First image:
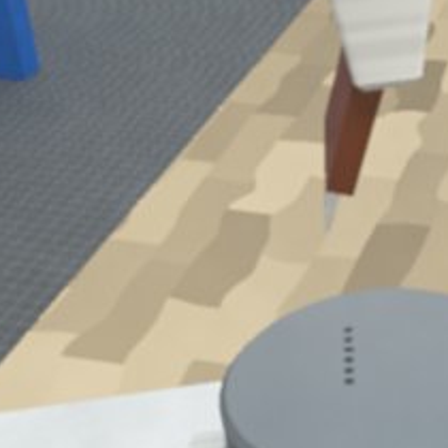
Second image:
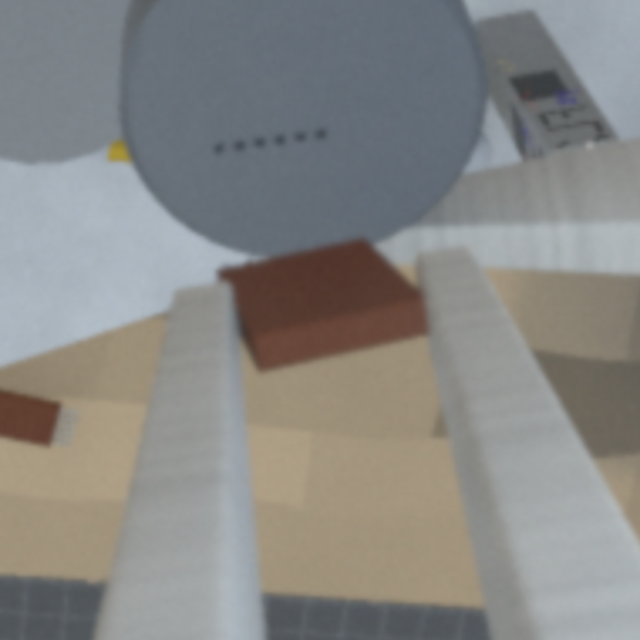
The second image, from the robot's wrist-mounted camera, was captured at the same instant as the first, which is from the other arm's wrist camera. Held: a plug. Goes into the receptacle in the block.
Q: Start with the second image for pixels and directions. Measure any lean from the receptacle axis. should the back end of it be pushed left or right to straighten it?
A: left
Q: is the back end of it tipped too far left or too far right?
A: right
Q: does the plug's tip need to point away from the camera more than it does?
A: no
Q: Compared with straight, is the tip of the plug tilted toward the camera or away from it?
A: The tip is tilted 20° away from the camera.
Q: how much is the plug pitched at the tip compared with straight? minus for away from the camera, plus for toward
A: -20°
